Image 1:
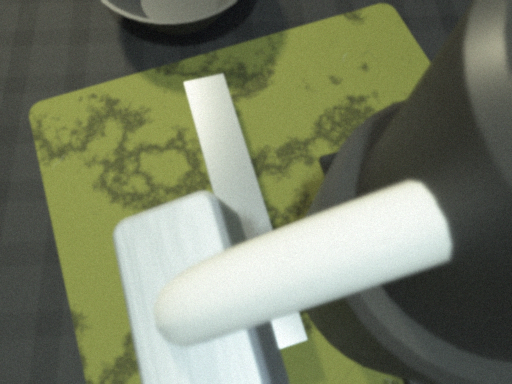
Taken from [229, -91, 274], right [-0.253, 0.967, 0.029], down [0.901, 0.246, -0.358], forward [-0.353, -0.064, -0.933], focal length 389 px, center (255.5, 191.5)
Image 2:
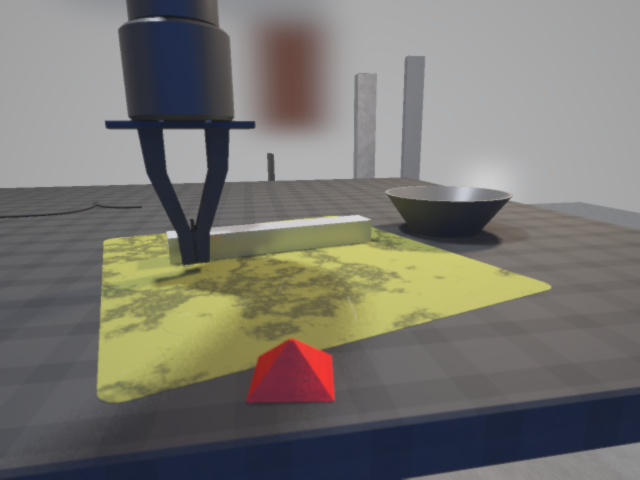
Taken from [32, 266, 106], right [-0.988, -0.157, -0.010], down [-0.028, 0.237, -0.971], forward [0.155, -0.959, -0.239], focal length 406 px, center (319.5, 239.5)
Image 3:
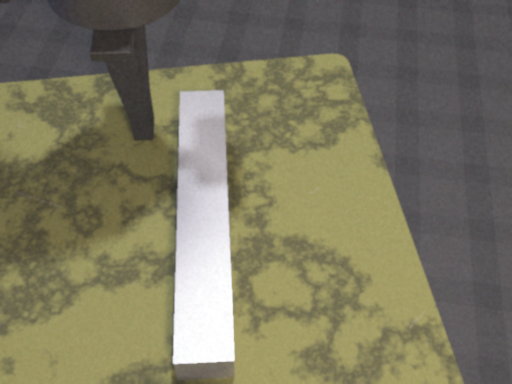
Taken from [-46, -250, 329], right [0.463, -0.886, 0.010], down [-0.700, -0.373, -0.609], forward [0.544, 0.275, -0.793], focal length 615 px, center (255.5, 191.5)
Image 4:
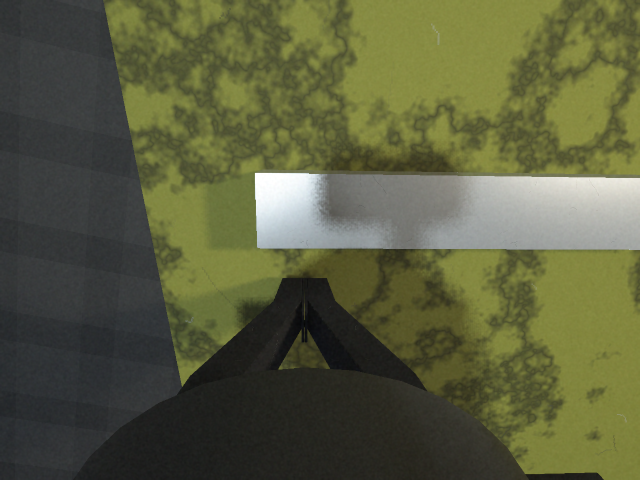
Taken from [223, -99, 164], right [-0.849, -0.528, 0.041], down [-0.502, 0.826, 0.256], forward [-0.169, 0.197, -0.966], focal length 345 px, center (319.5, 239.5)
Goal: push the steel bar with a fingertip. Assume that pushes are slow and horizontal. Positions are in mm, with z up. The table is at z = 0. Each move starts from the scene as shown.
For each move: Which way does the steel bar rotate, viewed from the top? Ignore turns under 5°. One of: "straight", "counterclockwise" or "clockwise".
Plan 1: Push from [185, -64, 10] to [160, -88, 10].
straight
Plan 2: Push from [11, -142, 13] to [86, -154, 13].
counterclockwise
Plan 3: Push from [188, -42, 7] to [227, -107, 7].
clockwise
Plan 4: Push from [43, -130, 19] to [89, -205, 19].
counterclockwise
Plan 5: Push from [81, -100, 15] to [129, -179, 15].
counterclockwise
